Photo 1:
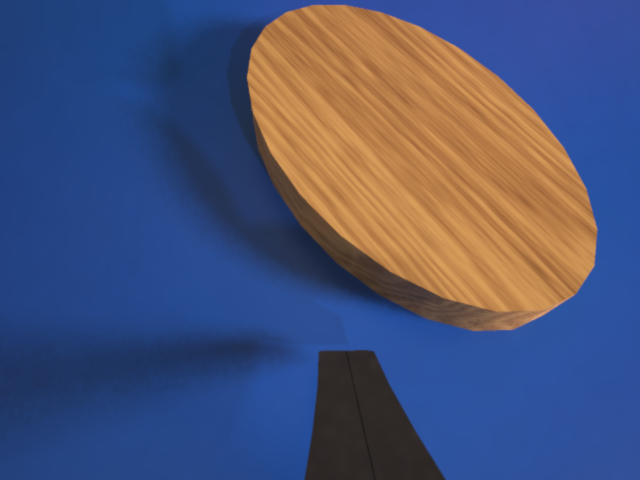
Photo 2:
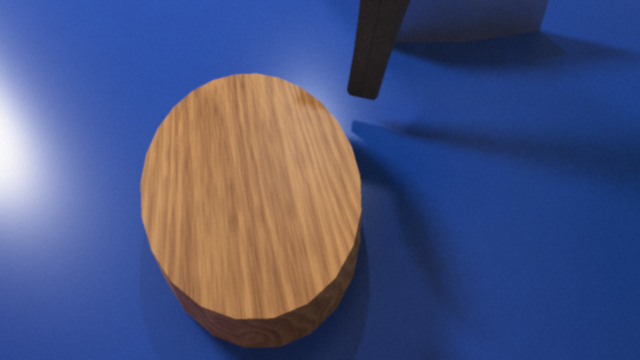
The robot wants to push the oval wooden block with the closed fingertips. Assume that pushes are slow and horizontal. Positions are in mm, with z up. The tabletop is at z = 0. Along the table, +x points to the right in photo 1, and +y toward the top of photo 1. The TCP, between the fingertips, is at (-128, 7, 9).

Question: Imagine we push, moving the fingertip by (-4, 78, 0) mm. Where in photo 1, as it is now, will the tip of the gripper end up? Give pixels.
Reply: (327, 109)

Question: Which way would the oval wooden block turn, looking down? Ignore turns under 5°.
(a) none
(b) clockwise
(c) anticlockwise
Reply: b

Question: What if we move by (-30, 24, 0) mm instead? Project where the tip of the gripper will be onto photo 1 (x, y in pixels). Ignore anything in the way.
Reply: (229, 263)
